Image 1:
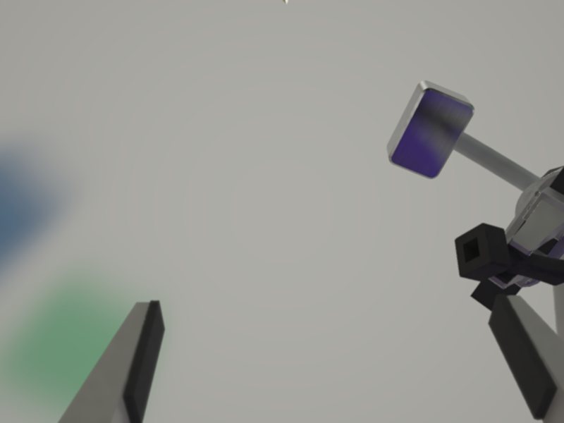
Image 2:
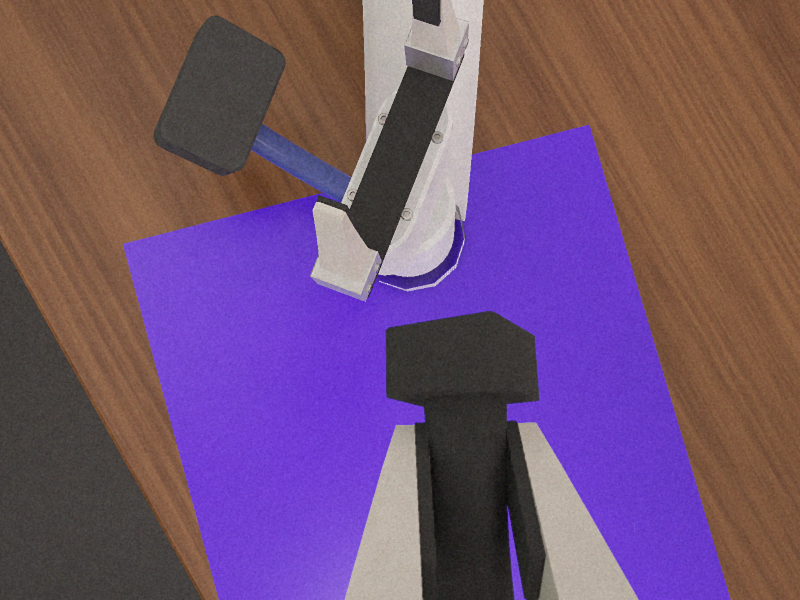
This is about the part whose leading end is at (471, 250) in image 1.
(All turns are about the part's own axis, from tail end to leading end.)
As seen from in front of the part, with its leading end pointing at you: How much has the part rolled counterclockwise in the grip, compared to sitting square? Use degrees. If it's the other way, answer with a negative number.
-30

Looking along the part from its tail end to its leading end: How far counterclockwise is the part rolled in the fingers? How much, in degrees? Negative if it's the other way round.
30

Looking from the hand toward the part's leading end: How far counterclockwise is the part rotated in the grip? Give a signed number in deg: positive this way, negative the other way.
30
